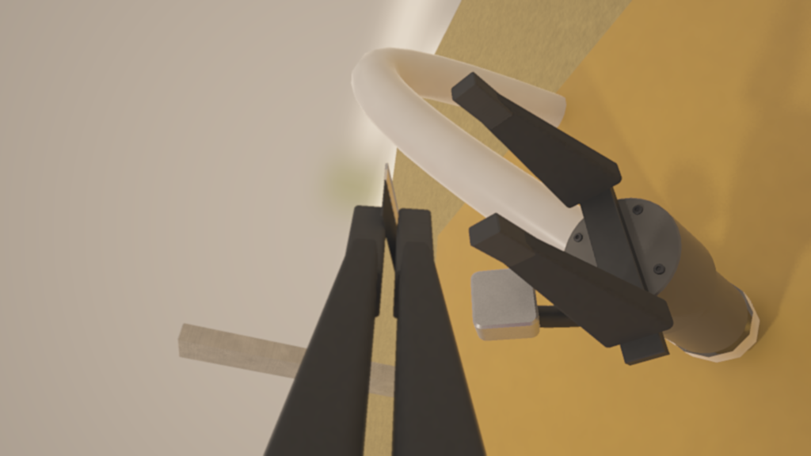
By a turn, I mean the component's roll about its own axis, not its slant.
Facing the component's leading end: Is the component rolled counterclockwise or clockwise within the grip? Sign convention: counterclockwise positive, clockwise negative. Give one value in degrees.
-14
